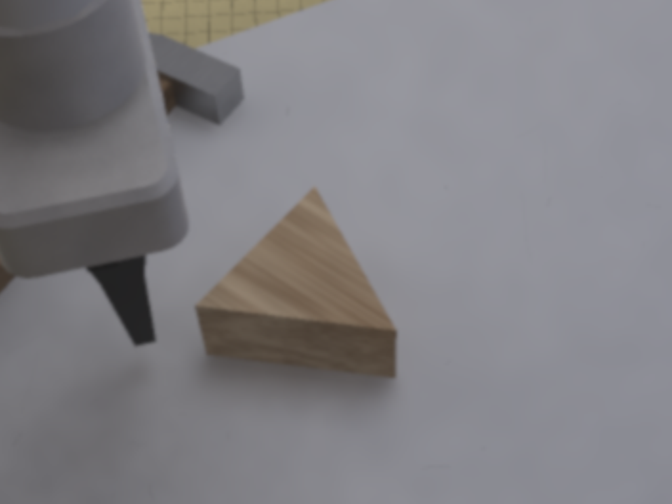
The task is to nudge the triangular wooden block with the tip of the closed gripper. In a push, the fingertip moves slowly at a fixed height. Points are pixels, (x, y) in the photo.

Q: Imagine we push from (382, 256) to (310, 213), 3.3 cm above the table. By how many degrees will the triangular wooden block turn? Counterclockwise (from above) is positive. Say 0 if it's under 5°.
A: 16
